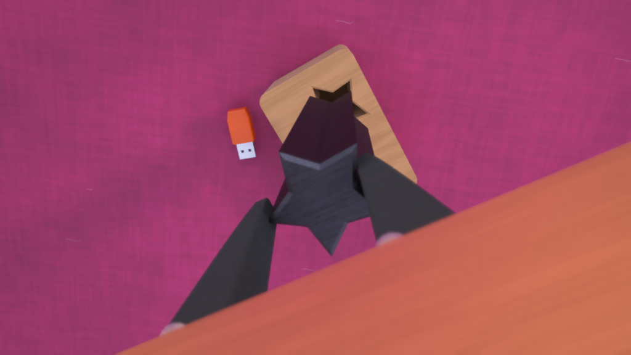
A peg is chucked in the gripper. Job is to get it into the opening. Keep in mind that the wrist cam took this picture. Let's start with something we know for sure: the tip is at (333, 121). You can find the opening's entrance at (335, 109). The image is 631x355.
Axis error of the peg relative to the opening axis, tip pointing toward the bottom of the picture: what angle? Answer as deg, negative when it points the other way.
1
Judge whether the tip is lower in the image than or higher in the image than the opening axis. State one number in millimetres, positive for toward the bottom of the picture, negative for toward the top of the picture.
-0.7
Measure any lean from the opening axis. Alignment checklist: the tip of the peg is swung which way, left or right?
right
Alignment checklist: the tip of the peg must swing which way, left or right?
left
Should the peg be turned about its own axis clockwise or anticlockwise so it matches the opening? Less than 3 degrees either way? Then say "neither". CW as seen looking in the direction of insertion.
anticlockwise
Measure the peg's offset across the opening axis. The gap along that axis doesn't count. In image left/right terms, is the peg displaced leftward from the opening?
Yes
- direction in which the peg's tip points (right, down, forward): [0.06, -0.30, 0.95]
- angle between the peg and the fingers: 4 degrees
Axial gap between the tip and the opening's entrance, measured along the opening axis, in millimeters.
Unclear when looking along the axis: probably 10 to 37 mm. A side view would help.
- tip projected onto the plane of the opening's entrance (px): (332, 108)
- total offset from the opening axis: 1.9 mm
